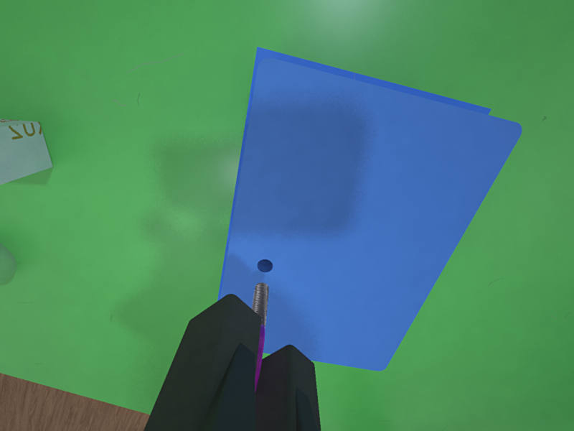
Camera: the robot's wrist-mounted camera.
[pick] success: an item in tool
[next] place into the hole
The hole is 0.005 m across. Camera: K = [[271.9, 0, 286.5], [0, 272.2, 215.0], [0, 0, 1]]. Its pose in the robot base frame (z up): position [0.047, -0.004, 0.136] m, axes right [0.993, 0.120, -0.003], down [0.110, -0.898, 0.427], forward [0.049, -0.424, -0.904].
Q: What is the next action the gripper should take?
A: It's lined up and straight, so slide it straight in.
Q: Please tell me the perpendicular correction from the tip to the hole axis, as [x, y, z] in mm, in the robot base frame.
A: [0.1, 0.0, 0.0]
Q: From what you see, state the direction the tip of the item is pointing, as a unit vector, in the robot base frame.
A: [0.00, 0.00, -1.00]
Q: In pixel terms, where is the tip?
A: (262, 287)
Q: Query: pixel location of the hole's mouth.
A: (265, 265)
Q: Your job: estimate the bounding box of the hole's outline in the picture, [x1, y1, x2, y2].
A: [257, 259, 273, 272]
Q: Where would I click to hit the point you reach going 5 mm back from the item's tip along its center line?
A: (260, 300)
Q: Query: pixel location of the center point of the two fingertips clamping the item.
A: (254, 343)
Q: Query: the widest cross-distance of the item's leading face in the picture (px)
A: 14 px
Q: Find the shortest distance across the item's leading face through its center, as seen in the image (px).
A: 11 px
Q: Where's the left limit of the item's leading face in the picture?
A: (254, 286)
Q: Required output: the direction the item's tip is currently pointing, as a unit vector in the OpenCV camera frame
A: [0.00, -0.43, 0.90]
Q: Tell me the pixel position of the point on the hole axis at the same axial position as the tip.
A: (262, 287)
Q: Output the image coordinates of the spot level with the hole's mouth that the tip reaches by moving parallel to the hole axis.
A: (264, 265)
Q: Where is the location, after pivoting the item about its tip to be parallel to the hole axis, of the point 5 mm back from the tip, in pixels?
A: (260, 300)
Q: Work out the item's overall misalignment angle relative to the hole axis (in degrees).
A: 0°
